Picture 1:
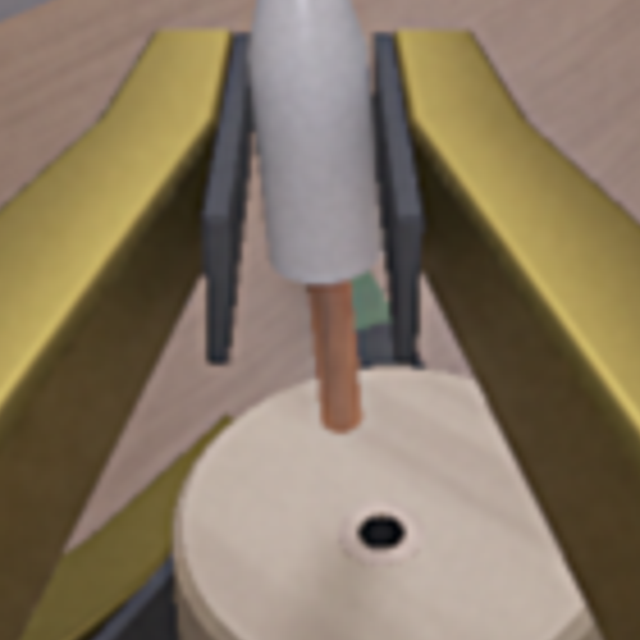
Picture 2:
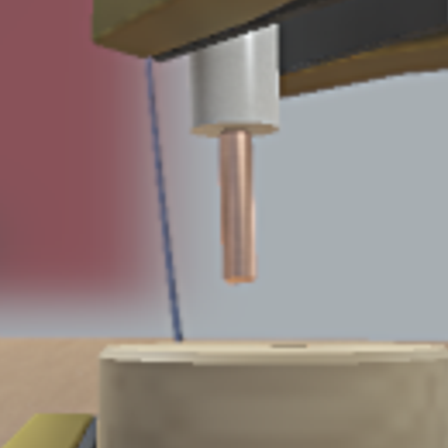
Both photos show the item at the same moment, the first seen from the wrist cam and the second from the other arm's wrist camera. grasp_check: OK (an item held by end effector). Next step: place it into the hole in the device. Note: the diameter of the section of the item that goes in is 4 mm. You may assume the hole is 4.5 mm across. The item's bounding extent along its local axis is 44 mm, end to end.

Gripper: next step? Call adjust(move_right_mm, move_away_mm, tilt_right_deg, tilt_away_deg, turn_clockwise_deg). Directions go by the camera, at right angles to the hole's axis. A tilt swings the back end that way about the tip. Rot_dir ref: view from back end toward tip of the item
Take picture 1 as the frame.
adjust(3.2, -5.0, 3, 0, 0)

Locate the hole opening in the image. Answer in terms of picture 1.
[381, 532]

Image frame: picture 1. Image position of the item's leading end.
[342, 423]

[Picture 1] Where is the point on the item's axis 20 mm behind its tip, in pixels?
[324, 229]

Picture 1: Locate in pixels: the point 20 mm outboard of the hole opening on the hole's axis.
[374, 335]

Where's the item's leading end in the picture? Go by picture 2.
[239, 283]

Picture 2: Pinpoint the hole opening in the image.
[289, 347]

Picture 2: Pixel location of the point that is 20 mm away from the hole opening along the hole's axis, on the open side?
[289, 174]

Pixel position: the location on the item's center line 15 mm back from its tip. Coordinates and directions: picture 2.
[235, 155]

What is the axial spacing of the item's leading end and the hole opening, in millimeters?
7.4

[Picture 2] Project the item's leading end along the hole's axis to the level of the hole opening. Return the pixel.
[239, 347]

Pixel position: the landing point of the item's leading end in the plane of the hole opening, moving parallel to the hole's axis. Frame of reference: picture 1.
[345, 492]

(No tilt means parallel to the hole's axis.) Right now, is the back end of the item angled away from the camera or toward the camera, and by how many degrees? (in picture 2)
Toward the camera, 2 degrees
